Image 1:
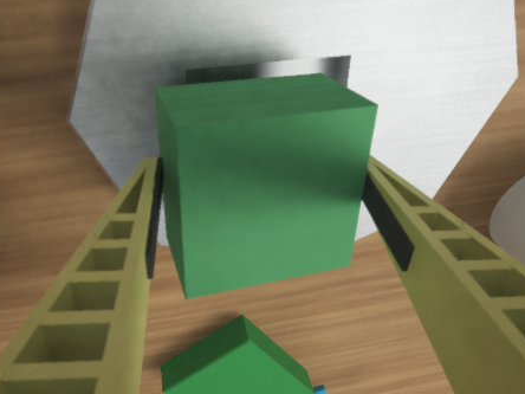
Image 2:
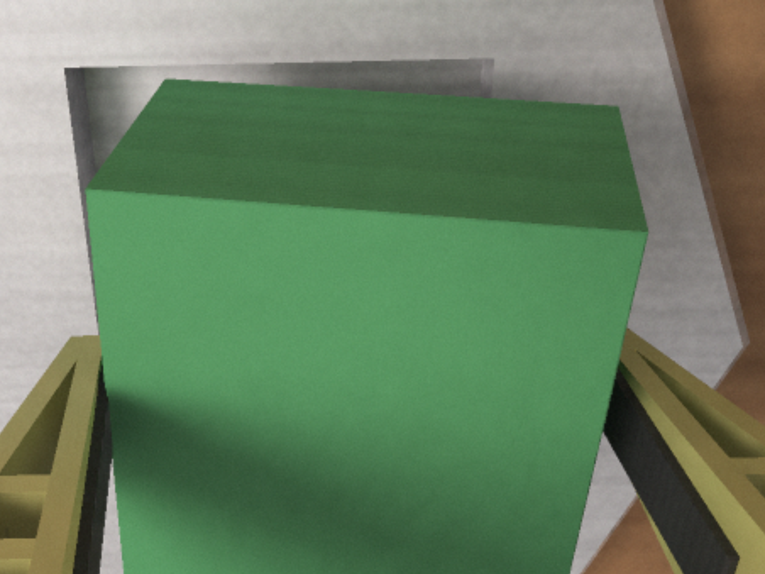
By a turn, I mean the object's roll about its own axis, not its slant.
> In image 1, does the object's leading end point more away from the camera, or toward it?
Away

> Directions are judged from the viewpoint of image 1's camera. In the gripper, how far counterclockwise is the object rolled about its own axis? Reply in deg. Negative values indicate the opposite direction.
1

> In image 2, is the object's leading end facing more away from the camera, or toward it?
Away

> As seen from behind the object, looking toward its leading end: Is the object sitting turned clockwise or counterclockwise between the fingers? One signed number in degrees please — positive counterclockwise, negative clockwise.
1

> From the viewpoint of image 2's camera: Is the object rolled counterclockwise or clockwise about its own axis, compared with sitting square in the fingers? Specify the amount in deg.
1° counterclockwise
